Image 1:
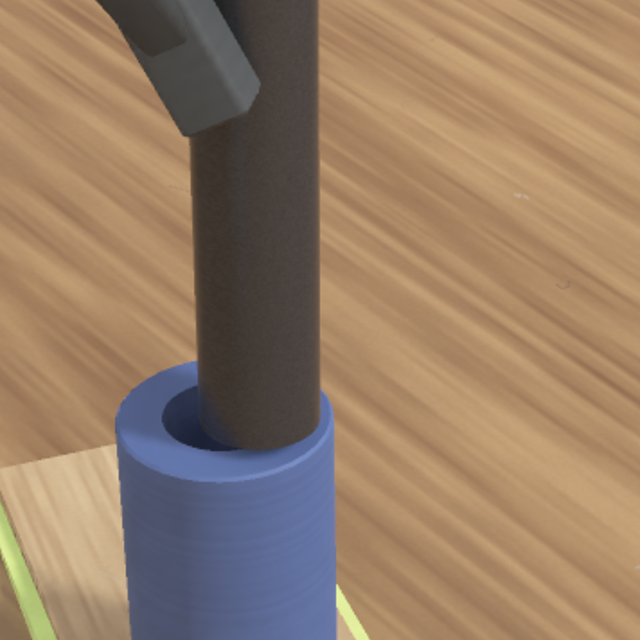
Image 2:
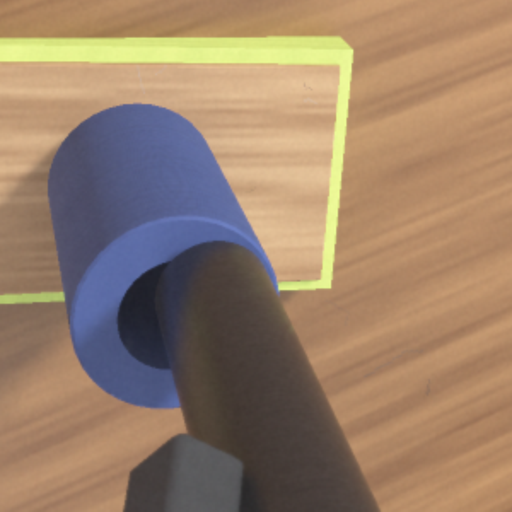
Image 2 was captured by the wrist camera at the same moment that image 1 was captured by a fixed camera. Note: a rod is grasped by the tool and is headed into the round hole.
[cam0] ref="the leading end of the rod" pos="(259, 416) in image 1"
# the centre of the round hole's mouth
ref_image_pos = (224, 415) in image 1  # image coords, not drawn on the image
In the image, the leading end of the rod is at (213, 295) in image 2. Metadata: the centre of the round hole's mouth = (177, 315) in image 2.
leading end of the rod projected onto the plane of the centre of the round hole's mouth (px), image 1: (260, 427)

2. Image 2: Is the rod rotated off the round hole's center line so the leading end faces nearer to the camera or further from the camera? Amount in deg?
further, 2°

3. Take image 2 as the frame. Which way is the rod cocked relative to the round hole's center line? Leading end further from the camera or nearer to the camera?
further
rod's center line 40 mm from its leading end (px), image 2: (278, 474)
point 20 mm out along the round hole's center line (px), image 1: (217, 272)
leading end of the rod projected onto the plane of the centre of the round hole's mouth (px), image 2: (210, 289)

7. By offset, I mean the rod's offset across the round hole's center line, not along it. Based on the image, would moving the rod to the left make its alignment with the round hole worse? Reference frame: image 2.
No

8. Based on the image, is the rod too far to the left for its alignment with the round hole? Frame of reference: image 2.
No
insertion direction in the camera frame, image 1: [0.03, 0.84, 0.53]

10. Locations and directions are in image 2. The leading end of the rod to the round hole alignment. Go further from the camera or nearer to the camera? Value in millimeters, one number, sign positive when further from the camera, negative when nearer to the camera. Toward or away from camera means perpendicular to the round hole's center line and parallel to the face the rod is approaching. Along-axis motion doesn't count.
1.5
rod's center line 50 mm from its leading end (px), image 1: (252, 27)
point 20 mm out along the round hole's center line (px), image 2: (205, 398)

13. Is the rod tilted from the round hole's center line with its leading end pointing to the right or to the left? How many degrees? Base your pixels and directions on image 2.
right, 1°

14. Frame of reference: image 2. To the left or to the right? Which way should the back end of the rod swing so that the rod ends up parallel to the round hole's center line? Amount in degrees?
right, 1°

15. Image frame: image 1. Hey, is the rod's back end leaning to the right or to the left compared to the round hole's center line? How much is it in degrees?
right, 1°
